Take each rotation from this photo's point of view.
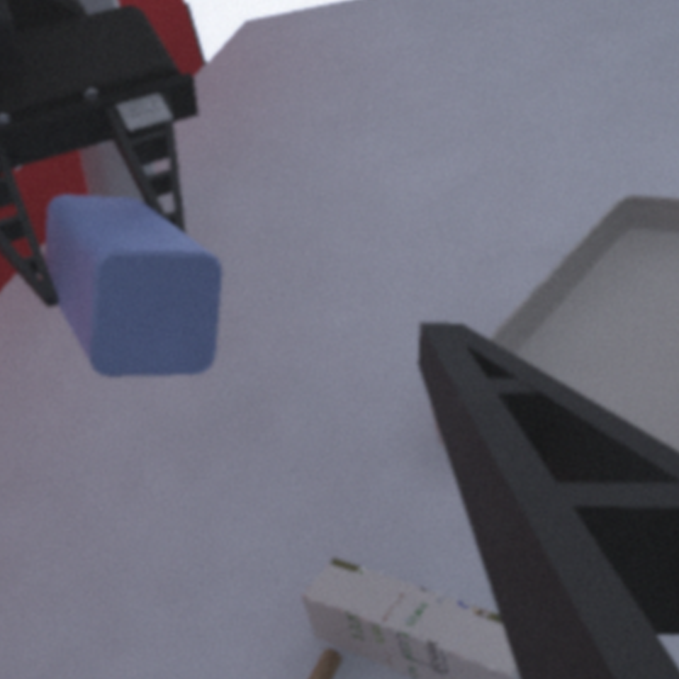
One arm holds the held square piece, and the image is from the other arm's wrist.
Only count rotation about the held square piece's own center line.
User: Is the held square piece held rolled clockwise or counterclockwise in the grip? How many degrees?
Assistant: clockwise, 20°
